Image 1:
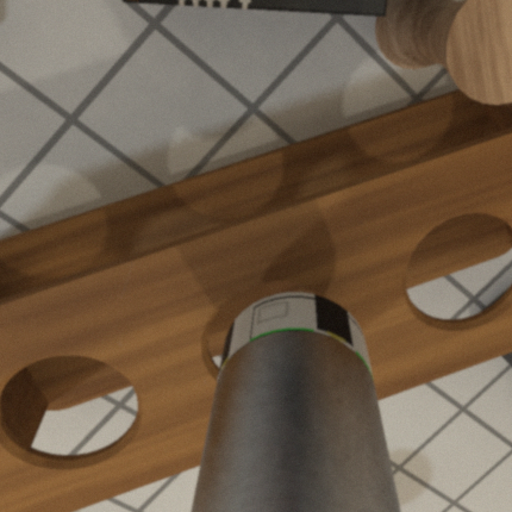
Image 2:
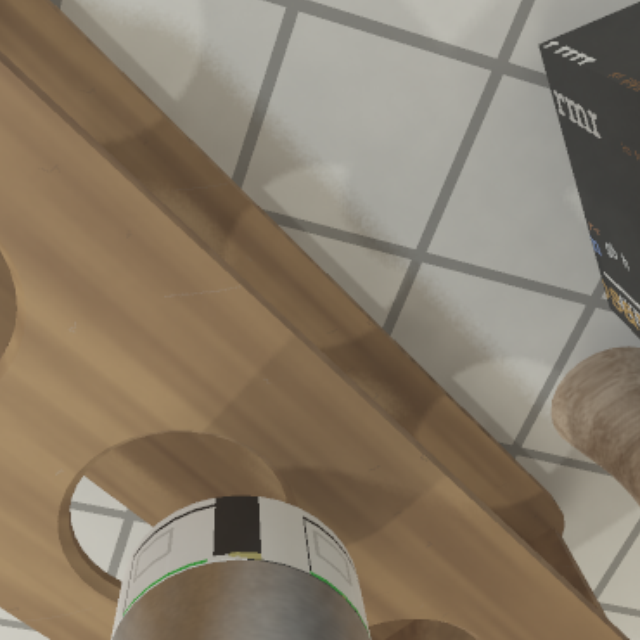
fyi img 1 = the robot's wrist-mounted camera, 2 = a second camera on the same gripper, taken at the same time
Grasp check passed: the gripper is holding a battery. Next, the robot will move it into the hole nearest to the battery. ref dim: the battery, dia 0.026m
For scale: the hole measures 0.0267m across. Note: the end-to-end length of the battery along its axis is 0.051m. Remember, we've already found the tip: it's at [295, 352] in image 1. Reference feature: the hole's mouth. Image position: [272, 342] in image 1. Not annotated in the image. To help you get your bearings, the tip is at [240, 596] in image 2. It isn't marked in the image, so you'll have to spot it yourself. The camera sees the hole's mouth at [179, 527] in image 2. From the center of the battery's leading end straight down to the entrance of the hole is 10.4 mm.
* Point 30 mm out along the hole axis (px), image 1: [293, 485]
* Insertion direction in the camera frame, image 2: [-0.06, -0.40, 0.92]
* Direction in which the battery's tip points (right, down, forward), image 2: [-0.01, -0.27, 0.96]
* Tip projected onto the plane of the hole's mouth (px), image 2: [235, 525]
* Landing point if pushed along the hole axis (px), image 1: [287, 315]
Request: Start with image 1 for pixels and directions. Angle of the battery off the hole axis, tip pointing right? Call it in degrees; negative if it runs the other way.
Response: 7.9
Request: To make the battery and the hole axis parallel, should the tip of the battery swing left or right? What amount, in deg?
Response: 7.9° left
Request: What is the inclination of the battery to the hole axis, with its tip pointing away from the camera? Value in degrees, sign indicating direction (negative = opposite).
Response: 2.1
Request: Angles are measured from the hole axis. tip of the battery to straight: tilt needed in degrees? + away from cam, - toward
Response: -2.1°
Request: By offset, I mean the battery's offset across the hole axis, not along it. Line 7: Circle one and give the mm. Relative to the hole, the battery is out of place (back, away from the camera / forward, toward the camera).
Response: Forward, toward the camera, 5.6 mm
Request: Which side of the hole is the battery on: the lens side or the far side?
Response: the lens side
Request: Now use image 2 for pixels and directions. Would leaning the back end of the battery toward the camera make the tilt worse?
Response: Yes
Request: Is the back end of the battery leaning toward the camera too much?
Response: Yes
